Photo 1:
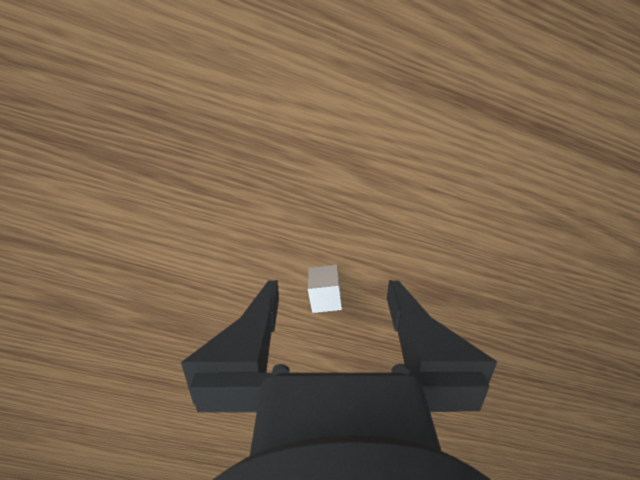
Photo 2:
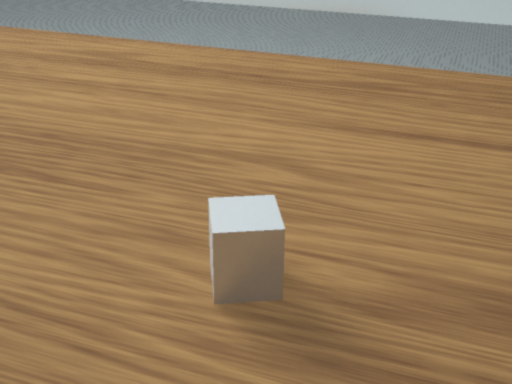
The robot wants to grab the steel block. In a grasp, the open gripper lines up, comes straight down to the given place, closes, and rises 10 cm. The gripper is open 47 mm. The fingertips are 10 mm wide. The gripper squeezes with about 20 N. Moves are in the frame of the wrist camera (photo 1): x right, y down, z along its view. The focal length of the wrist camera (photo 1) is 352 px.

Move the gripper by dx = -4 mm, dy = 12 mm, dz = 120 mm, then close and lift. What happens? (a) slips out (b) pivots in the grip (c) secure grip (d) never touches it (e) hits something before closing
c

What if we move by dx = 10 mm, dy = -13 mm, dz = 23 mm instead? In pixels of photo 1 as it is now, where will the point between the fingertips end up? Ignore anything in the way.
(351, 255)

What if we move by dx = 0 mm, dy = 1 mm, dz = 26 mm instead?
(331, 284)

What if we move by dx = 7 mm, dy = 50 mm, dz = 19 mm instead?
(345, 387)

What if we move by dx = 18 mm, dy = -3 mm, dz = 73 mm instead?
(357, 269)
